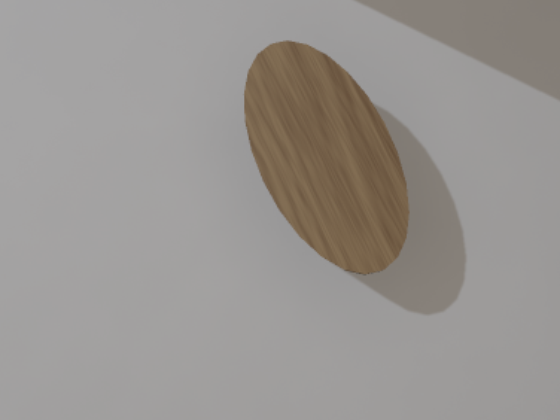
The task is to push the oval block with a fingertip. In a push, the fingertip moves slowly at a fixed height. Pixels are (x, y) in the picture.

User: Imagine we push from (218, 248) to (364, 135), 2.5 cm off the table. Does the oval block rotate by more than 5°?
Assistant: Yes
